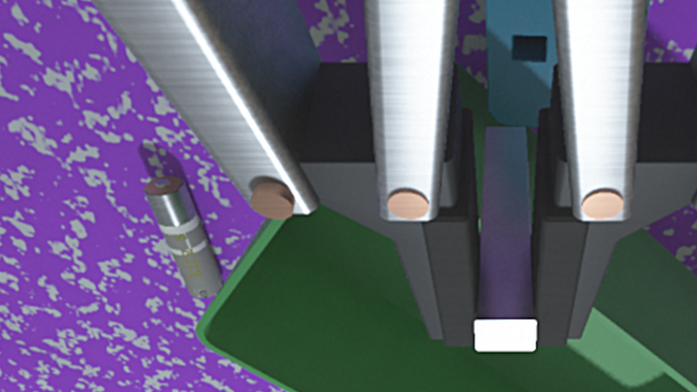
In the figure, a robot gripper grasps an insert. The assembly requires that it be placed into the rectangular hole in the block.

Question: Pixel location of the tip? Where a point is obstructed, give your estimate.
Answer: (505, 139)

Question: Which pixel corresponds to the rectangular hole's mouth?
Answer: (529, 48)

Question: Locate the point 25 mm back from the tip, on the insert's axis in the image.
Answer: (505, 201)

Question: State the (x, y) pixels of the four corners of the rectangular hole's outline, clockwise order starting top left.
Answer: (512, 35), (547, 36), (546, 61), (511, 60)

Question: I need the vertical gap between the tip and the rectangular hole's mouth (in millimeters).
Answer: 41.1

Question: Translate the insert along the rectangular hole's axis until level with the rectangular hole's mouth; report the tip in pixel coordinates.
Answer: (520, 66)

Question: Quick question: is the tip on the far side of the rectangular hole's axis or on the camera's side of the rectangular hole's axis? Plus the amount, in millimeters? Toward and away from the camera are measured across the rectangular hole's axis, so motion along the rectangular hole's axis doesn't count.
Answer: 5.1 mm to the far side

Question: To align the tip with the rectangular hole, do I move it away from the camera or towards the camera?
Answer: Towards

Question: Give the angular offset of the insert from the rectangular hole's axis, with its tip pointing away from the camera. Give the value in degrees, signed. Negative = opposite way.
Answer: 1

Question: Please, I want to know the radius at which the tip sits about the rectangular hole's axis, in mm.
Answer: 5.3
